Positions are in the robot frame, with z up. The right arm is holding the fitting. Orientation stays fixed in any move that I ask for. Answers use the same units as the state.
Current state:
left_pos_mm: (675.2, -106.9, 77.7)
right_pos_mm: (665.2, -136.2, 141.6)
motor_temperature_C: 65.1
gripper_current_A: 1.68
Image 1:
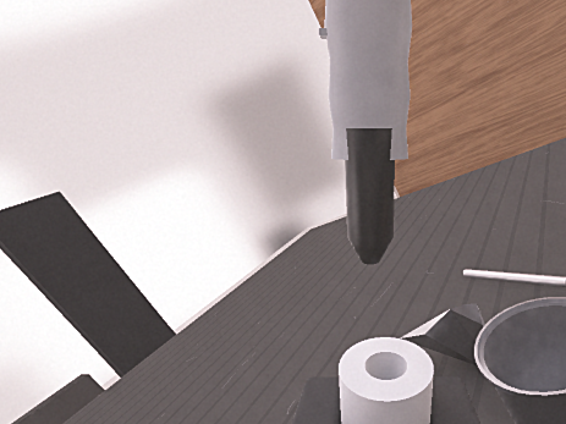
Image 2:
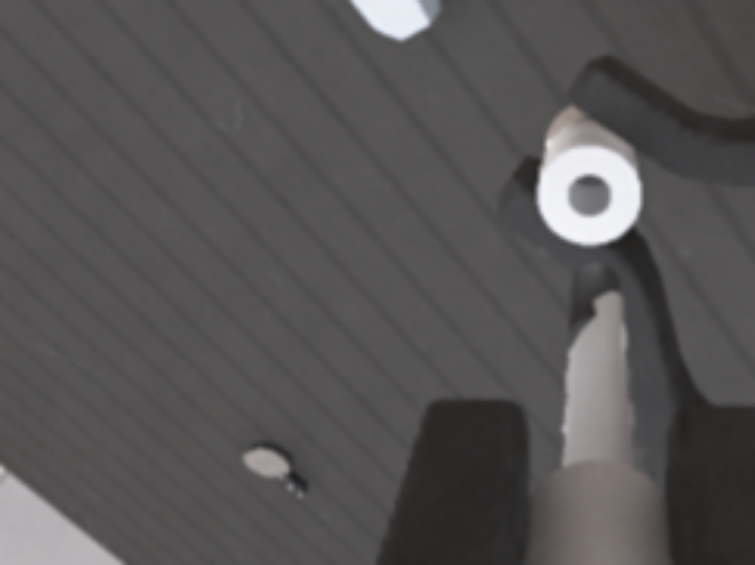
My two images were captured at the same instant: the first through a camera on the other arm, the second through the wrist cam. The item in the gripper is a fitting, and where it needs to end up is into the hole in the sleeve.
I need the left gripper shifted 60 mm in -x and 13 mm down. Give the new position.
(615.2, -106.9, 64.7)
